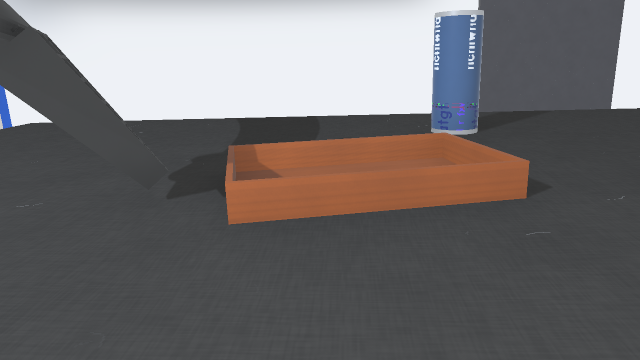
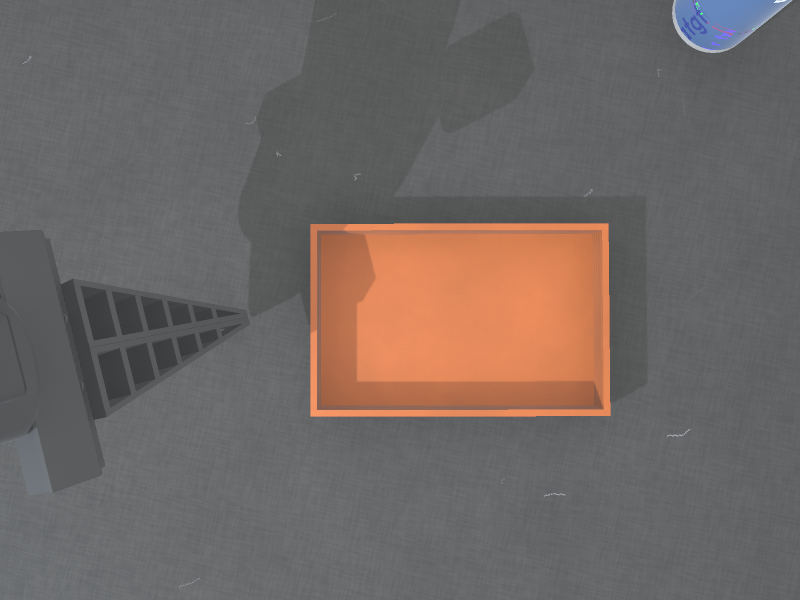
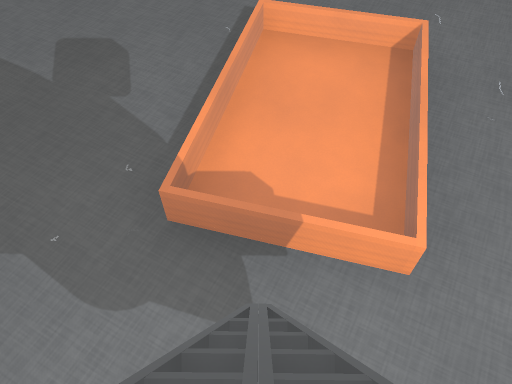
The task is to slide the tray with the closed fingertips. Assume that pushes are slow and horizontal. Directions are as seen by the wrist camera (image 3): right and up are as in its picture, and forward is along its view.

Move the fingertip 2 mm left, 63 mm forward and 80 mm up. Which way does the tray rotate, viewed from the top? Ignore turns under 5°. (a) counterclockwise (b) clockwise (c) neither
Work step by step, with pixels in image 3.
The push goes from [258, 326] to [254, 138].
In image 3, it goes mostly up.
The center of mass is at [316, 112]. Projected to the push's height, it's at [318, 101].
The push's line passes left of the center of mass.
Pushing up, left of the center of mass, turns it clockwise.
Answer: b

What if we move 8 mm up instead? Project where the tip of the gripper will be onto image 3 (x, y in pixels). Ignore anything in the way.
[258, 306]

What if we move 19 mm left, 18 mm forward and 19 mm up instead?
[214, 267]
